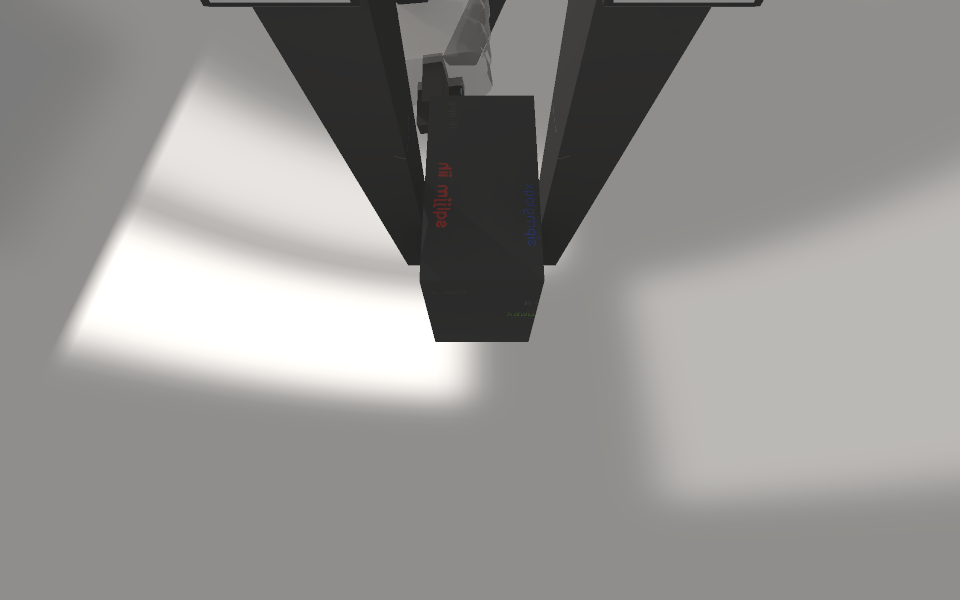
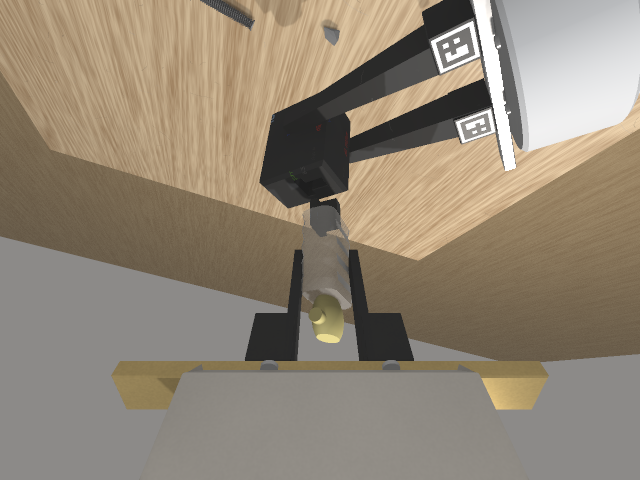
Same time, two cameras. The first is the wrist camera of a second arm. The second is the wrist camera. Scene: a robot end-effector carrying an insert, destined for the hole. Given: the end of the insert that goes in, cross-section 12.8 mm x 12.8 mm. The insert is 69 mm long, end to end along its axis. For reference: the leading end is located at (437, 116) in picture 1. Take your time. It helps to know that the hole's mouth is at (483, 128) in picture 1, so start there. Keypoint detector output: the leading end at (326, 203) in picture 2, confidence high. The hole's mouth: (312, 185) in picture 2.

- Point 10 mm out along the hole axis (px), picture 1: (483, 100)
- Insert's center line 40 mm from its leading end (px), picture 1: (438, 7)
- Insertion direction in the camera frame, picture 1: [0.00, 0.91, -0.41]
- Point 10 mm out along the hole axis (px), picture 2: (310, 202)
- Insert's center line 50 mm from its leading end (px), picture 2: (327, 295)
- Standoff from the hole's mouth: 3.0 mm
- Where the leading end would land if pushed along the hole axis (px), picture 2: (326, 198)
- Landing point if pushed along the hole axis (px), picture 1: (436, 125)

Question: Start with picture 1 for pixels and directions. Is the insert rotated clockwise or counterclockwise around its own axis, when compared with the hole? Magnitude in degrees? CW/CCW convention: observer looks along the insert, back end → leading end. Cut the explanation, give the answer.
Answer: Clockwise, 8.1°

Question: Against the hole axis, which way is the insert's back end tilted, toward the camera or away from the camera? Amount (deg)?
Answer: Toward, 3.6°

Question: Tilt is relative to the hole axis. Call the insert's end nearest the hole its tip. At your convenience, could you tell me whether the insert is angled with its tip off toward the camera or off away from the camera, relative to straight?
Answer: Away

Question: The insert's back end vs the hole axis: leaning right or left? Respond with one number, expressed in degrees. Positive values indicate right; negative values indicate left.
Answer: -1.4

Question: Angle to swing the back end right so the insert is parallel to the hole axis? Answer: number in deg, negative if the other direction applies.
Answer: 1.4

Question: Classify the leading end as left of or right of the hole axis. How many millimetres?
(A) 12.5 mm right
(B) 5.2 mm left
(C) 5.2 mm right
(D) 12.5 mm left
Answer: D

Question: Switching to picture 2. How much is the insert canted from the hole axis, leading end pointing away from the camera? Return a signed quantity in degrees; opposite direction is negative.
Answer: 1.1
